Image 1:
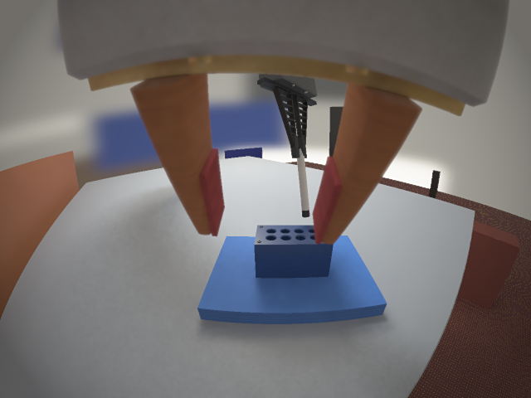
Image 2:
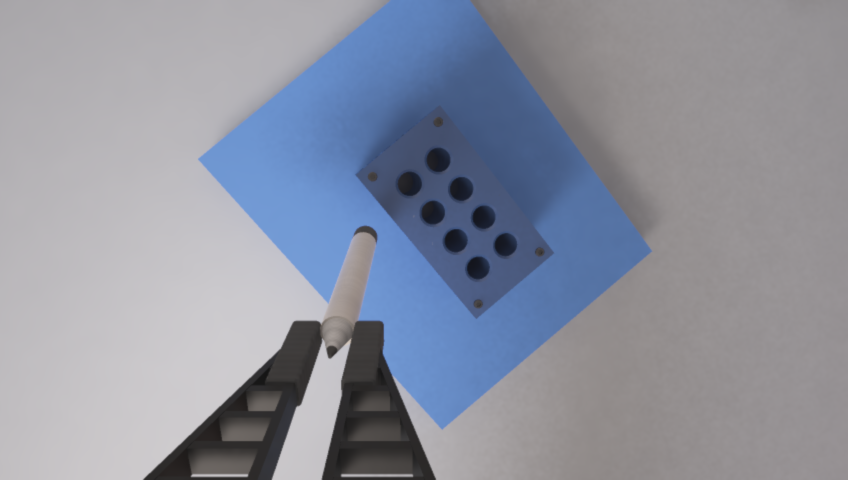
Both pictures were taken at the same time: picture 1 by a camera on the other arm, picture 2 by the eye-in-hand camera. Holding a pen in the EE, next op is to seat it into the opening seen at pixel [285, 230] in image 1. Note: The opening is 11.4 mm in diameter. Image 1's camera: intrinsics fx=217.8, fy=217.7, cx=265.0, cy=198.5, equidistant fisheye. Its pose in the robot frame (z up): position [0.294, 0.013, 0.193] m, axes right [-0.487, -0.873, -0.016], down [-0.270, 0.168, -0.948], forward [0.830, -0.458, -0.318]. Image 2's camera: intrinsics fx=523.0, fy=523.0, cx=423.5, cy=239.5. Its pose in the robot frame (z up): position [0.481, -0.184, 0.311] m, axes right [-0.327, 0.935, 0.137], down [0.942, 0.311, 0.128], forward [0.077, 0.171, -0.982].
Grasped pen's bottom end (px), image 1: [306, 216]
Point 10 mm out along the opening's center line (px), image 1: [285, 223]
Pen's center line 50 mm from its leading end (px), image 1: [302, 180]
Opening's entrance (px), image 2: [456, 240]
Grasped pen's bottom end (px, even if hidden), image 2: [365, 236]
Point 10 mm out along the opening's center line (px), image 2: [460, 243]
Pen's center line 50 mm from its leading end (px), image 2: [351, 283]
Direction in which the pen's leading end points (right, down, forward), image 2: [0.00, -0.36, 0.93]
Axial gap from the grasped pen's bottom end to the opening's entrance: 6 mm
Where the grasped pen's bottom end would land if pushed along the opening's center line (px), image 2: [365, 234]
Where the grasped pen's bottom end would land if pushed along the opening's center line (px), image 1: [305, 220]
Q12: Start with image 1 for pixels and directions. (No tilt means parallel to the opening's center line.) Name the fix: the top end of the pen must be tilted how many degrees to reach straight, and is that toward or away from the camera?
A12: 14 degrees toward the camera
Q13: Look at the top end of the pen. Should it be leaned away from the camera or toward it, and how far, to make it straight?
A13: Toward the camera, 14 degrees
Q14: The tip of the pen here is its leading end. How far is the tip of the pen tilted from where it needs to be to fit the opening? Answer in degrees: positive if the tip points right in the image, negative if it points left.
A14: +7°
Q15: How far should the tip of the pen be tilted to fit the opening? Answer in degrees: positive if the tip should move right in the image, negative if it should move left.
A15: -7°
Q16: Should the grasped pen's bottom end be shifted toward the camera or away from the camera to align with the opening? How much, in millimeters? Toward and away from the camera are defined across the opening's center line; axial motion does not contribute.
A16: Toward, 34 mm
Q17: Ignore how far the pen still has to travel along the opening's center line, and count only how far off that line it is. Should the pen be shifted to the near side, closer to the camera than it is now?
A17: Yes
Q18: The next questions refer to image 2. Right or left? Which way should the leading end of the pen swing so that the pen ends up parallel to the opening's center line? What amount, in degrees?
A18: Left, 8°
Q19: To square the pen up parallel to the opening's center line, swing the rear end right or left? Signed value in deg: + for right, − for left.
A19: 8
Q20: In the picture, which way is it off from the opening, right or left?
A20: left
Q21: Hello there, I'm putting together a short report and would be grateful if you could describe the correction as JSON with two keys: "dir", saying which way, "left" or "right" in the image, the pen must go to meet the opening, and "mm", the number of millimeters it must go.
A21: {"dir": "right", "mm": 43}
